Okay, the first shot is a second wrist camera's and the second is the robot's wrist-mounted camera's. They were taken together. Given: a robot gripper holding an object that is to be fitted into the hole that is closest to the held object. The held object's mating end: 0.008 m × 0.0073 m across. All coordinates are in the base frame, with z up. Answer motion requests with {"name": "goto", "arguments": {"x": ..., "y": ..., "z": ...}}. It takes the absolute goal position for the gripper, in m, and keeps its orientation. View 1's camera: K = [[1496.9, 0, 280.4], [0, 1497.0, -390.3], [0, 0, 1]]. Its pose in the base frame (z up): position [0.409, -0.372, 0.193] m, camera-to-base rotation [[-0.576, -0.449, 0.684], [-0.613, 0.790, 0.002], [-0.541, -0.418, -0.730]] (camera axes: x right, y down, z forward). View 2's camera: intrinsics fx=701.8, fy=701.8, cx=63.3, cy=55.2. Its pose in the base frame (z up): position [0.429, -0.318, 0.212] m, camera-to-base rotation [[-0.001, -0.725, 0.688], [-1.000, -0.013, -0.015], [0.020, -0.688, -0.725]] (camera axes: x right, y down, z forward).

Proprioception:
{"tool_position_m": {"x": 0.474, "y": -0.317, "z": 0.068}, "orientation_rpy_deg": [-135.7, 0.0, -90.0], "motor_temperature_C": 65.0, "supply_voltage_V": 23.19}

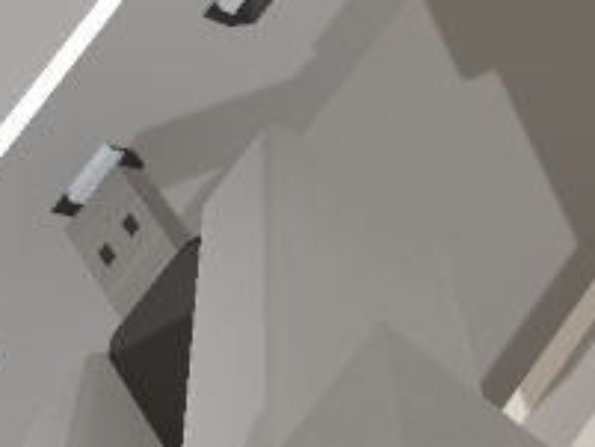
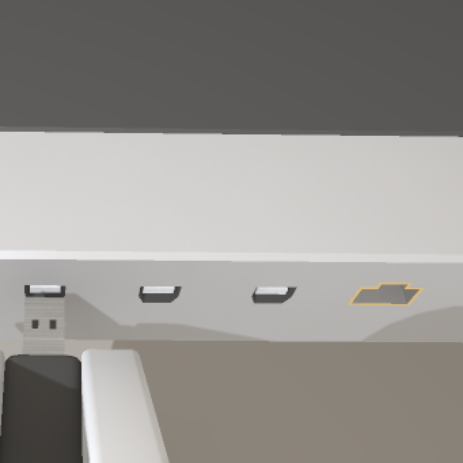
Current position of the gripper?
{"x": 0.474, "y": -0.317, "z": 0.068}

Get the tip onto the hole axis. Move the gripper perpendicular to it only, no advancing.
{"name": "goto", "arguments": {"x": 0.474, "y": -0.317, "z": 0.068}}
